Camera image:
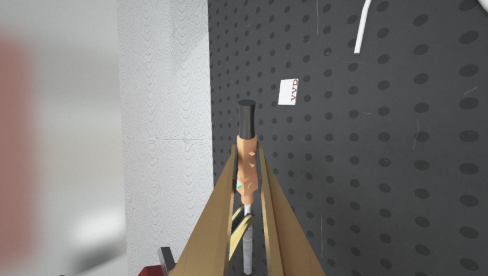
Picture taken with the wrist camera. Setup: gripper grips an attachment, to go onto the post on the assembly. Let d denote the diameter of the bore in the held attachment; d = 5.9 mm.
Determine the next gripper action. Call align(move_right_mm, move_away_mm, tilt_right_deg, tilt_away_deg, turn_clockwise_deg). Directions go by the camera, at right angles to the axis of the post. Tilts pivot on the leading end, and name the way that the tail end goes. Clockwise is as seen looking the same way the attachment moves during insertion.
align(0.0, 0.1, 0, 0, 0)
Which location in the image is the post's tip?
[247, 204]
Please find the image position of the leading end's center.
[247, 200]
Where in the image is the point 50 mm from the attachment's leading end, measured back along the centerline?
[247, 154]
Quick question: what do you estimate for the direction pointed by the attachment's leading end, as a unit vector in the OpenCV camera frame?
[0.02, 0.84, 0.53]
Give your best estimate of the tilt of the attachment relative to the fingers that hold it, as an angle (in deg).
90°
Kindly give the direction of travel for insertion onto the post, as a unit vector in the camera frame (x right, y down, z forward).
[0.01, 0.84, 0.53]
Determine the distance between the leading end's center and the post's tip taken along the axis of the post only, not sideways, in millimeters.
5 mm
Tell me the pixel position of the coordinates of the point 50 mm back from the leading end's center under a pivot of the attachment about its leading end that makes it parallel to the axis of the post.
[247, 154]
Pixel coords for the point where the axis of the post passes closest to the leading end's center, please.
[247, 200]
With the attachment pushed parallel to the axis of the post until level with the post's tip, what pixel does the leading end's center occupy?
[247, 204]
